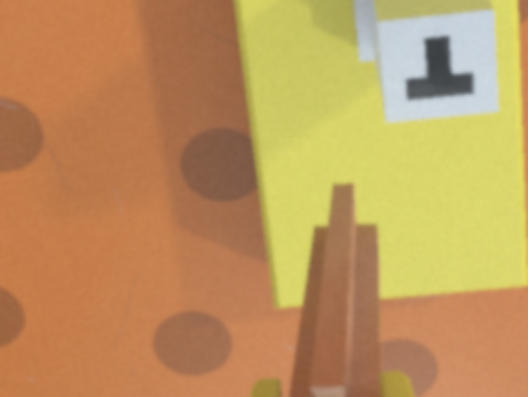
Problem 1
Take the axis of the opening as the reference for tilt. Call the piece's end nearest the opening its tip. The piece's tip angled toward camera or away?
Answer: away

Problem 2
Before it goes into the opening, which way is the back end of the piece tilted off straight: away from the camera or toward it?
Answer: The back end is tilted 18° toward the camera.

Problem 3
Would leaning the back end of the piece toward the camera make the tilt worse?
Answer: Yes

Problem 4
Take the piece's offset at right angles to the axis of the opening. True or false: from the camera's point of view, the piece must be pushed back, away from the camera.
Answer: False

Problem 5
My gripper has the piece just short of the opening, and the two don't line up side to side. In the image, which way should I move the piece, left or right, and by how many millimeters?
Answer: Right, 15.1 mm

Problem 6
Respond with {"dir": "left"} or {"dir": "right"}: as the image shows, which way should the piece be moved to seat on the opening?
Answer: {"dir": "right"}

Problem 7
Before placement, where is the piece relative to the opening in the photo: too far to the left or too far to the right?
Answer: It's too far to the left.
